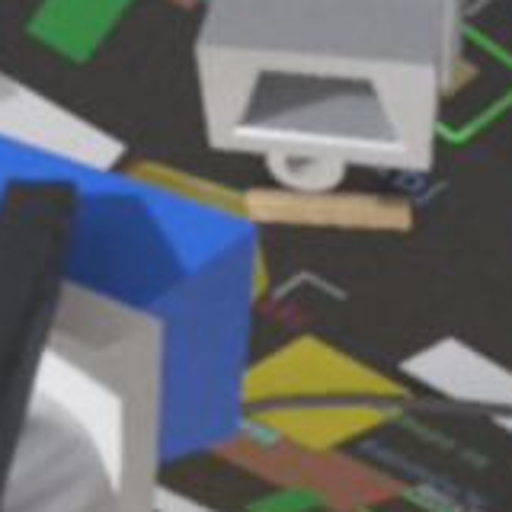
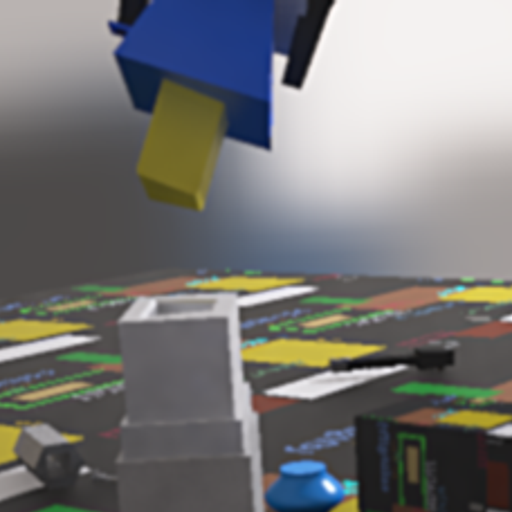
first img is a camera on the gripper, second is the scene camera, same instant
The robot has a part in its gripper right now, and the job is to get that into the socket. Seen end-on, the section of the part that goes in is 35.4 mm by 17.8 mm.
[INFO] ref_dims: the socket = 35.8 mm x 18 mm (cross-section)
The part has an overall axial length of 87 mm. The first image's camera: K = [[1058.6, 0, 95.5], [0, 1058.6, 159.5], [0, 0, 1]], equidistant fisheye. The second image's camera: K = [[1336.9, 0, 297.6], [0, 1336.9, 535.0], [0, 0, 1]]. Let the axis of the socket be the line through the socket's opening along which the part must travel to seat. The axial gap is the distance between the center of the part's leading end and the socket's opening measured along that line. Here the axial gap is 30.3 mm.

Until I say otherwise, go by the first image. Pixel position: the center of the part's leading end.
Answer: [194, 216]
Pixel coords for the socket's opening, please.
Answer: [316, 109]
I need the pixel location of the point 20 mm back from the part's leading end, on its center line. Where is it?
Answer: [137, 263]
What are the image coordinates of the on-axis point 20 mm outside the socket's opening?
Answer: [299, 180]
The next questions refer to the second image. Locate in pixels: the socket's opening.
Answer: [180, 306]
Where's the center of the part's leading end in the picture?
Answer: [170, 195]
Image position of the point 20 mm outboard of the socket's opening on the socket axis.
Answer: [175, 236]
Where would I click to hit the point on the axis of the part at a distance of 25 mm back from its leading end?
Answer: [195, 114]
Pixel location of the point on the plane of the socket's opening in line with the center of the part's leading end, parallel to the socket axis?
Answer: [178, 297]
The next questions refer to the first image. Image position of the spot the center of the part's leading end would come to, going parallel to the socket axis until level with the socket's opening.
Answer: [229, 108]
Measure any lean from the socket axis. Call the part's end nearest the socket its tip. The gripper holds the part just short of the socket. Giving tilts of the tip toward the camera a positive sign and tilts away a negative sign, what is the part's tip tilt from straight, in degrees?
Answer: -16°
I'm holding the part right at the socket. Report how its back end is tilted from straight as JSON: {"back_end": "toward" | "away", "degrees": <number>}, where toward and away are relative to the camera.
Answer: {"back_end": "toward", "degrees": 16}
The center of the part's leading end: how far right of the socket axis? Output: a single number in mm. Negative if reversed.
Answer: -17.8
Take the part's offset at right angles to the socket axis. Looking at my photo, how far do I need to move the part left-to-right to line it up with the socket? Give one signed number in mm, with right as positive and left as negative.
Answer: +17.8 mm
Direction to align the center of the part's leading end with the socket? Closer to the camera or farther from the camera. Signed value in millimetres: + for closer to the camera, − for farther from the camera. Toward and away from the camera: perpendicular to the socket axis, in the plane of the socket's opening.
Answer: +7.0
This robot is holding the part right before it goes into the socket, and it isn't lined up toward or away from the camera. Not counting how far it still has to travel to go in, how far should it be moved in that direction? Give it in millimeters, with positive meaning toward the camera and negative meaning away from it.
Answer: +7.0 mm
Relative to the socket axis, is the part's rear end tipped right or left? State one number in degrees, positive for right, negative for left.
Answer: -20
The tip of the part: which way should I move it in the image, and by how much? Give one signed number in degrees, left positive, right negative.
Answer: 20°
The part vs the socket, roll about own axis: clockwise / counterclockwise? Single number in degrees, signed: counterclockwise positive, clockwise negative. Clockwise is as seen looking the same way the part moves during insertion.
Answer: -1
